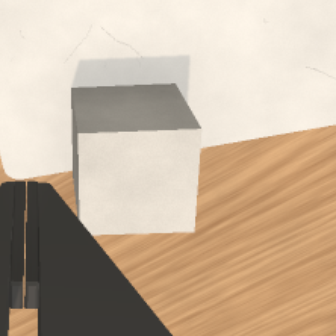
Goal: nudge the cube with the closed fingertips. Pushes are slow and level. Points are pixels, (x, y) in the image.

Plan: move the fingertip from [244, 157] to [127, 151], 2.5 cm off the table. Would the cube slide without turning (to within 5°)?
Yes.
